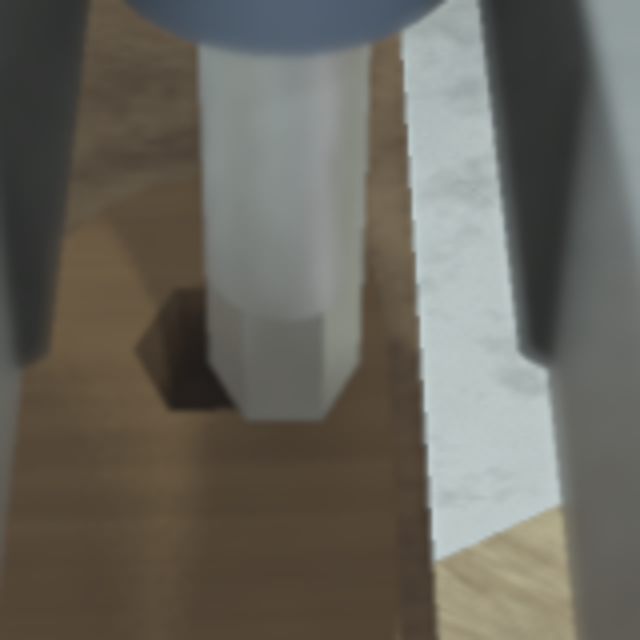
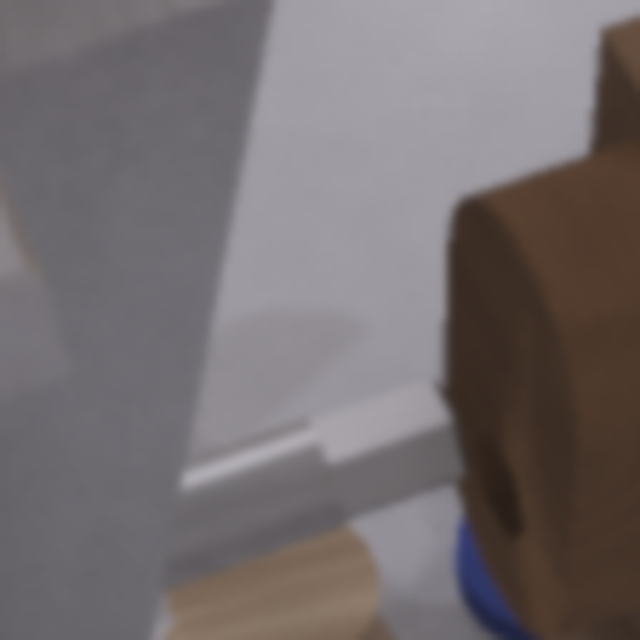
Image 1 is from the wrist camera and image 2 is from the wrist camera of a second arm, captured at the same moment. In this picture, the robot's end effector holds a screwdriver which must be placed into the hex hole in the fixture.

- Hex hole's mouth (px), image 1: (211, 347)
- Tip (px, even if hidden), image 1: (284, 367)
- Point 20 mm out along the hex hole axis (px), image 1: (184, 138)
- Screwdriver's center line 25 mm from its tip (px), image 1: (284, 61)
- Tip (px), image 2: (450, 428)
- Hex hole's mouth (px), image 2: (499, 485)
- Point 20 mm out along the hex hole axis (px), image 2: (248, 573)
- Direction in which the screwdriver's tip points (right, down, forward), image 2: [0.94, -0.34, 0.02]
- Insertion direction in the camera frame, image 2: [0.93, -0.34, 0.11]
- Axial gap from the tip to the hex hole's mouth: 2.1 mm
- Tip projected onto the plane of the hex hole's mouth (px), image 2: (475, 419)
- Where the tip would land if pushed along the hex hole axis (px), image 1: (285, 386)

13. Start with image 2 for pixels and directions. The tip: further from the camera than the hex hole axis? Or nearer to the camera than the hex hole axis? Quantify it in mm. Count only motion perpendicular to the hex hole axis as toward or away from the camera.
Further, 0.4 mm

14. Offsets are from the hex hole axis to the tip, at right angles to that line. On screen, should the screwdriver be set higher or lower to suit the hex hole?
lower

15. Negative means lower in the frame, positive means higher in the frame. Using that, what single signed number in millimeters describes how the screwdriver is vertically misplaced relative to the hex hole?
+5.1 mm

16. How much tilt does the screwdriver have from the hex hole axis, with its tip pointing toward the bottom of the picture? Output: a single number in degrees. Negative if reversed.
-0.3

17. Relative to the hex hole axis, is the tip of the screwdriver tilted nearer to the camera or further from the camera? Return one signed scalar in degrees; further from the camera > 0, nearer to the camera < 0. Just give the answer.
-5.2

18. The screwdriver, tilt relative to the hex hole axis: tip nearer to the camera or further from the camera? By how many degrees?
Nearer, 5.2°

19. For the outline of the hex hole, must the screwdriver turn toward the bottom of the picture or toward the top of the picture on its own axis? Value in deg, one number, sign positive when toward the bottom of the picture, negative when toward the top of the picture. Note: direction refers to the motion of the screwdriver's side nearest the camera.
0.0
